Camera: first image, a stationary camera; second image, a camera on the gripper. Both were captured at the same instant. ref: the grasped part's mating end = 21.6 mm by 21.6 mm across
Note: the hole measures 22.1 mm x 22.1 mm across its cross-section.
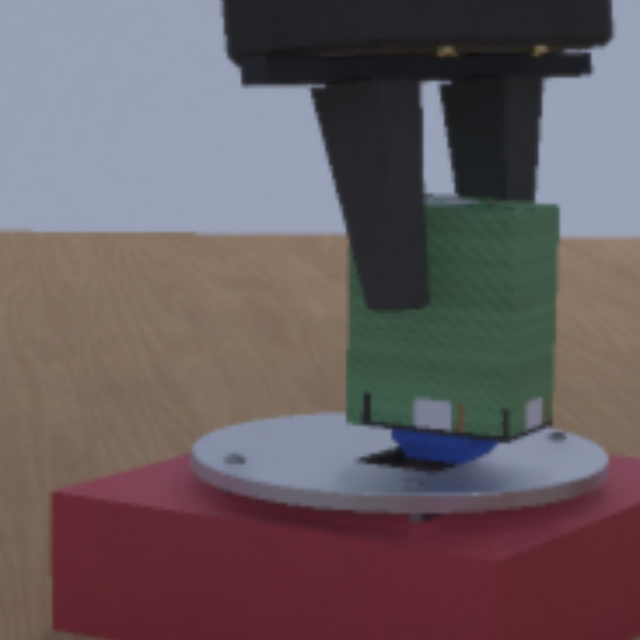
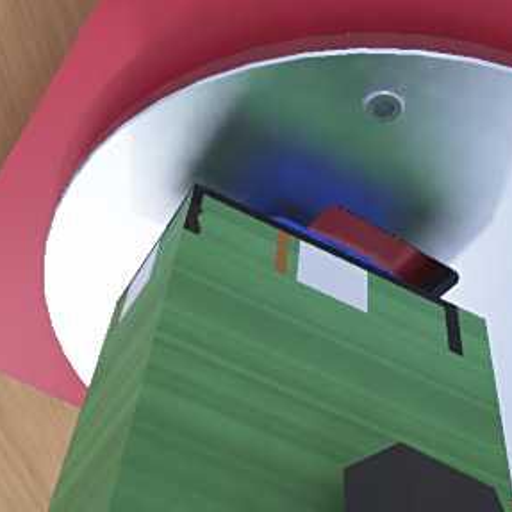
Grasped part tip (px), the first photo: [449, 455]
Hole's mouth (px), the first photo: [417, 459]
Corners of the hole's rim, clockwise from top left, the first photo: [355, 460], [401, 446], [477, 457], [433, 472]
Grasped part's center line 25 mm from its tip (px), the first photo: [451, 354]
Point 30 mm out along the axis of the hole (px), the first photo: [419, 339]
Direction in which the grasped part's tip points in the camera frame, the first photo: [-0.04, 0.97, 0.23]
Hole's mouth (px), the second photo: [350, 285]
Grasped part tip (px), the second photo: [298, 269]
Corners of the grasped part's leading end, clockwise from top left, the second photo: [278, 214], [372, 259], [317, 319], [228, 278]
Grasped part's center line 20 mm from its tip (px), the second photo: [288, 387]
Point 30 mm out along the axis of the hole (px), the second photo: [347, 475]
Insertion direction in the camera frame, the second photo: [0.11, -0.56, 0.82]
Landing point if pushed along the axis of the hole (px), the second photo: [299, 258]
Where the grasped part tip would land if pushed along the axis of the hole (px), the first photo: [448, 463]
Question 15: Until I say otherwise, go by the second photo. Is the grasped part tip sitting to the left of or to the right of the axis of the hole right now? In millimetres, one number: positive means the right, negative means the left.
-8
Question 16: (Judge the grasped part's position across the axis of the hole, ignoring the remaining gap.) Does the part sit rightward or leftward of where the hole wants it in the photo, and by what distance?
Leftward, 8 mm
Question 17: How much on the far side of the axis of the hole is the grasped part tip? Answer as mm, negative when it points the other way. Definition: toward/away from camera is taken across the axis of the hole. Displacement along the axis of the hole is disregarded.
-5
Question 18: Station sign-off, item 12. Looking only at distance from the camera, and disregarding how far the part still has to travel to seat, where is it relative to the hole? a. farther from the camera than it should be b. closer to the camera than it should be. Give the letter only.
b
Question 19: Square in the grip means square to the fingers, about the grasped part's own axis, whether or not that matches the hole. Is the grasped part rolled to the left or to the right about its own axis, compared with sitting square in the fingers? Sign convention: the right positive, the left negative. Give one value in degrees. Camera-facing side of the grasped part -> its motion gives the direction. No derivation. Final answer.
-14.8
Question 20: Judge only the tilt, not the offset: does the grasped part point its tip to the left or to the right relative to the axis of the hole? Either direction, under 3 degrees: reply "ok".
ok
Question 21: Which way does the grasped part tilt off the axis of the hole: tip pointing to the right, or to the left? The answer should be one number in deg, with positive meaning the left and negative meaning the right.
-0.2
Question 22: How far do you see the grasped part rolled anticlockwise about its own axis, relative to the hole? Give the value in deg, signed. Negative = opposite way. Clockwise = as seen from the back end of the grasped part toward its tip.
4.1
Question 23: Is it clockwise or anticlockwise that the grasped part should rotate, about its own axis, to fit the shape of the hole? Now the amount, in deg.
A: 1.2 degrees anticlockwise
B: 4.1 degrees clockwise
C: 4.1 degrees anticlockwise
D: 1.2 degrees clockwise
B
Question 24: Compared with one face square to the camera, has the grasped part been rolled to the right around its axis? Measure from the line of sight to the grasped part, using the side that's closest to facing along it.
Yes
